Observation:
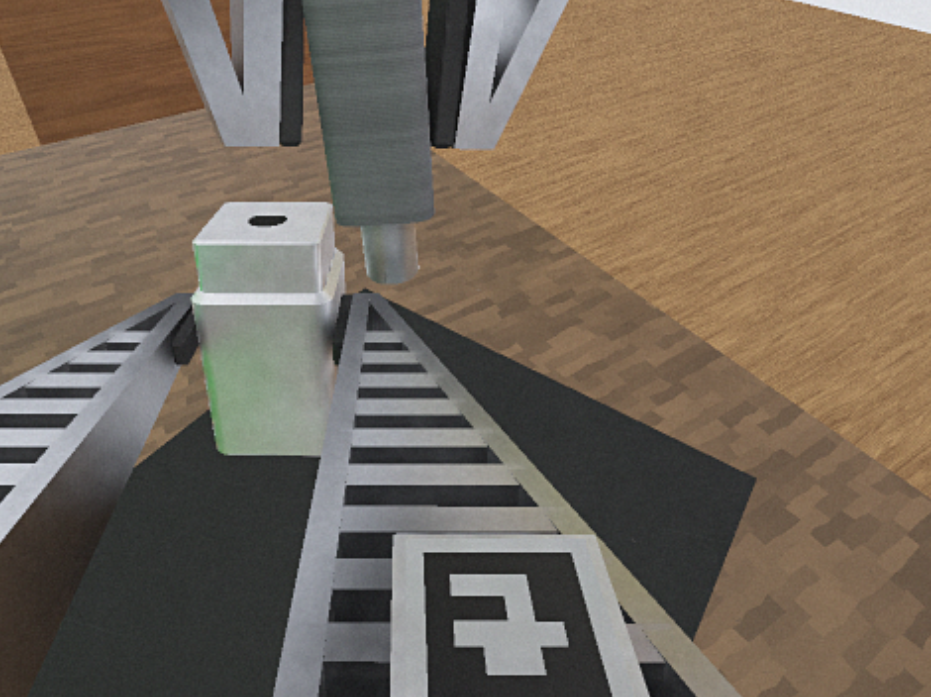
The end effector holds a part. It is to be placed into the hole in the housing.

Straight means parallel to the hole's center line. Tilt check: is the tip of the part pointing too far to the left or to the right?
right

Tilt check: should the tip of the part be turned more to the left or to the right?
left

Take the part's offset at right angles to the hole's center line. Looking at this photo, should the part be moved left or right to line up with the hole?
It should be moved left.

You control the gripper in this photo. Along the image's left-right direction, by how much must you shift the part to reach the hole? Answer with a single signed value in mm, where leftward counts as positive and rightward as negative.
+15 mm

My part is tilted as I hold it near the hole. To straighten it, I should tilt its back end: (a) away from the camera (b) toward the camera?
a

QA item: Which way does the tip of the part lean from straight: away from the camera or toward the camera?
The tip leans 4° away from the camera.

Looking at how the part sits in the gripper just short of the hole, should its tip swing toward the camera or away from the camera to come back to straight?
Its tip should swing 4° toward the camera.

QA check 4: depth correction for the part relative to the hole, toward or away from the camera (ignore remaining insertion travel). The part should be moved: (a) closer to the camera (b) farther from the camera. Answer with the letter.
b

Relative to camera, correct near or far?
Far
